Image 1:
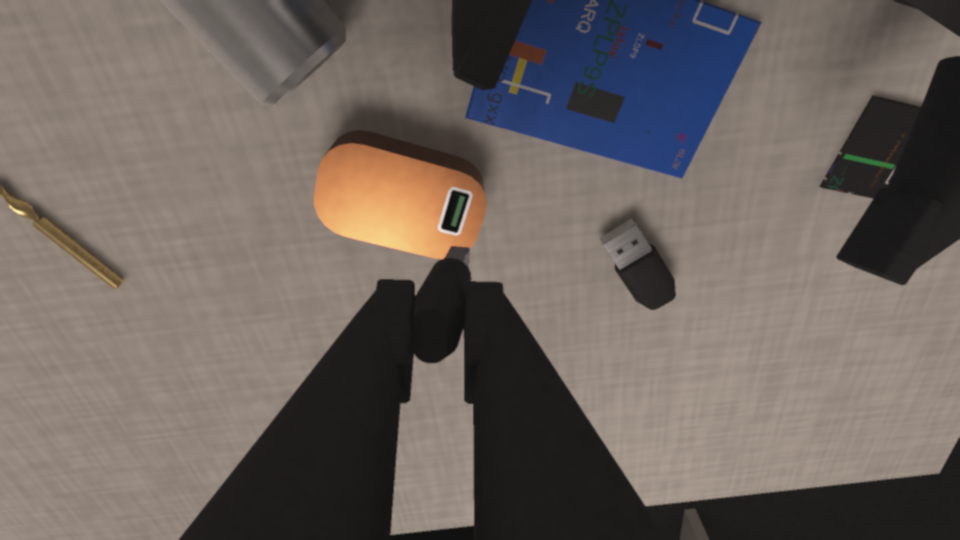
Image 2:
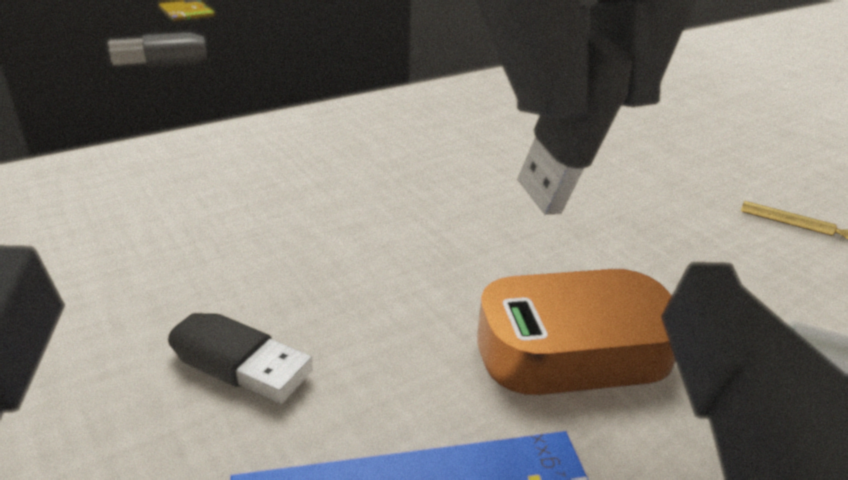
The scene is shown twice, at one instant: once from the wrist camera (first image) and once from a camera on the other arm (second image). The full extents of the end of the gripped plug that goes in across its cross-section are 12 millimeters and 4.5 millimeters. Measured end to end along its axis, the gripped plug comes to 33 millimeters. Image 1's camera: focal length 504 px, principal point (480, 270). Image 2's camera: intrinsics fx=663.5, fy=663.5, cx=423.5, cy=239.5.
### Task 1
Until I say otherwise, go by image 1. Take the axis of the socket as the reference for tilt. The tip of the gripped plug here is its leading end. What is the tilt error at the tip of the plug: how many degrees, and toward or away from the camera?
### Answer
11° away from the camera
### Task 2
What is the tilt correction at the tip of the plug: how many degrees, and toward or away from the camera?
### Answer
11° toward the camera
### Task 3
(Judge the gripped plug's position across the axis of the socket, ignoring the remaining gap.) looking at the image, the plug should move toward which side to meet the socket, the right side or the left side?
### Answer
the left side
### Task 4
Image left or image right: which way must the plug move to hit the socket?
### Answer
Image left
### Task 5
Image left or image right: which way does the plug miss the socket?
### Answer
Image right
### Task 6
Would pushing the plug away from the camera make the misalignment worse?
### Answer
Yes
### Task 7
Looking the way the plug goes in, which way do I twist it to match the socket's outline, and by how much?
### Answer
Clockwise, 14°
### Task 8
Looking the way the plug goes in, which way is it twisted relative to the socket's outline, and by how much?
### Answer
Counterclockwise, 14°
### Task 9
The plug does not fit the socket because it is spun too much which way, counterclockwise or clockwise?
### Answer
counterclockwise
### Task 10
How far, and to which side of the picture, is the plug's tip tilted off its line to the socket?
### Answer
9° to the right
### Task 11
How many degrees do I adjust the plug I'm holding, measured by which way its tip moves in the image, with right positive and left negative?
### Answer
-9°
